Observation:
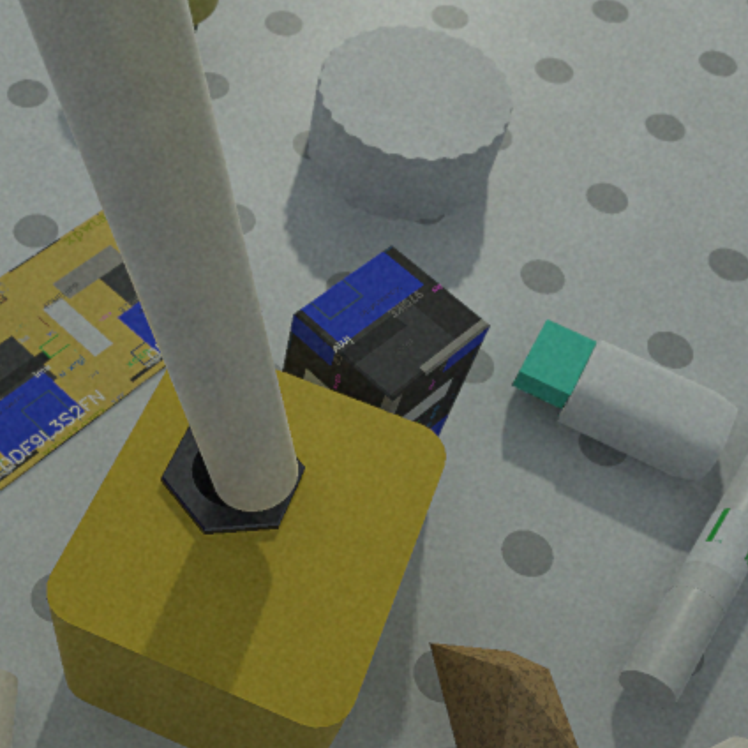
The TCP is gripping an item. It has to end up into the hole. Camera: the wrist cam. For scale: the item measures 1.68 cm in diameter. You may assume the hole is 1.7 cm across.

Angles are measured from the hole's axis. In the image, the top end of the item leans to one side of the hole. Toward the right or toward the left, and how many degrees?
Toward the left, 14°
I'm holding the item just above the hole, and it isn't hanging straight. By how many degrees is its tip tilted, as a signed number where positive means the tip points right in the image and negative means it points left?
14°
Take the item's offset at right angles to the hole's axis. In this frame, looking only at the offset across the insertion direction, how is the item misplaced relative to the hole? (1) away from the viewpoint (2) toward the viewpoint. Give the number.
2
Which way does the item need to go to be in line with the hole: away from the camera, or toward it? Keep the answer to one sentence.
It needs to go away from the camera.
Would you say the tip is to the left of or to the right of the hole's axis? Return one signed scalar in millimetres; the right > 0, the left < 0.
+4.2
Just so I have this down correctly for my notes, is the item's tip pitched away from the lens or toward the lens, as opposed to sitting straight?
Away
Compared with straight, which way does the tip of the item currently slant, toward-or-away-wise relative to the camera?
Away from the camera
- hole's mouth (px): (233, 471)
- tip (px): (255, 472)
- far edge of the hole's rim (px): (239, 436)
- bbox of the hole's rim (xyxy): [191, 435, 275, 508]
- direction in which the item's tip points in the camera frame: [0.20, 0.44, 0.88]
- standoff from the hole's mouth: 6.8 mm
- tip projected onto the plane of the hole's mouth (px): (252, 490)
